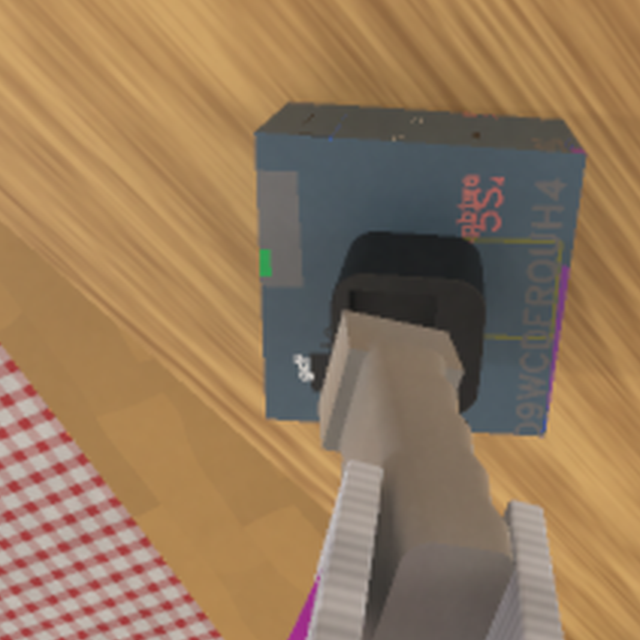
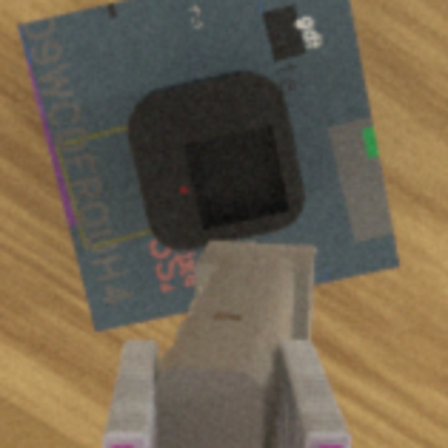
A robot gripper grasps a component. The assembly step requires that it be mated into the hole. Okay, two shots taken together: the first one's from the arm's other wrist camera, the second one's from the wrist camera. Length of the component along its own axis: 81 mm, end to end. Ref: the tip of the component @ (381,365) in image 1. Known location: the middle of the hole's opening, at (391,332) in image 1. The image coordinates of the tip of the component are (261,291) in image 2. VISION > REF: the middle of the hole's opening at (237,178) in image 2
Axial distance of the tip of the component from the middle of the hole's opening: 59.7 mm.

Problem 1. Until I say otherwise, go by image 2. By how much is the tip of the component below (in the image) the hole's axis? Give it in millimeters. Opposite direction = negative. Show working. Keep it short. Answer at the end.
Tip at (261,291), hole at (237,178)
Gap along the axis ≈ 59.7 mm
Pushed straight in, it lands at (246,239)
Its miss has a component of 61.7 px down in the image
Scale that way ≈ 3.34 px/mm
Offset = 61.7 / 3.34 = 18.5 mm
Answer: 18.5
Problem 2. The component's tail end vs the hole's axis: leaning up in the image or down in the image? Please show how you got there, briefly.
Tip at (261,291)
50 mm back along its center line: (233,372)
If it were straight, that would be at (281,362)
The difference has a component of 11.7 px down in the image
At about 5.21 px/mm, that's 11.7 / 5.21 = 2.2 mm
Its tail end leans asin(2.2 / 50) = 3° that way, so its tip points up in the image
Answer: down
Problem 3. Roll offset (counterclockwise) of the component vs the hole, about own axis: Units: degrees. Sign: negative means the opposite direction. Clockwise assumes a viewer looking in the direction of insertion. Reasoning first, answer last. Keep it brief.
Across its tip, its midline runs from (212,288) to (310,294)
Matched to the hole, that would run from (213,299) to (309,283)
So it's rolled about 13° clockwise
Answer: -13
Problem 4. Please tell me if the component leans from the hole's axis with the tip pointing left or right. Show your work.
Tip at (261,291)
50 mm back along its center line: (233,372)
If it were straight, that would be at (281,362)
The difference has a component of 47.1 px left
At about 5.49 px/mm, that's 47.1 / 5.49 = 8.6 mm
Its tail end leans asin(8.6 / 50) = 10° that way, so its tip points right
Answer: right
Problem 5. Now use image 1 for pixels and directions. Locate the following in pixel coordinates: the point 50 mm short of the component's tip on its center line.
(410,493)
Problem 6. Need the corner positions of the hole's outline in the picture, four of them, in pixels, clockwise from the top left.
(348,289), (436,295), (431,373), (347,367)
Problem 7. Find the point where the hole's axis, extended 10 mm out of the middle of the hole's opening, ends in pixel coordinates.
(388,346)
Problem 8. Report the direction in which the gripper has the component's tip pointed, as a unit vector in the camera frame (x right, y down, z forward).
[-0.15, -0.46, 0.87]
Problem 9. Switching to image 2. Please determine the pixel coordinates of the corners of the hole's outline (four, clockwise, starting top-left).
(183,144), (271,125), (289,211), (203,230)
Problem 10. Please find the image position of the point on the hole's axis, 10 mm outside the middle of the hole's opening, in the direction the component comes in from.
(238,183)
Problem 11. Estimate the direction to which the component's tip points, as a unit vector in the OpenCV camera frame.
[0.17, -0.22, 0.96]
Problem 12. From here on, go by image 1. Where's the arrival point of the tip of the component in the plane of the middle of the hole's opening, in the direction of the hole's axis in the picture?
(397,275)
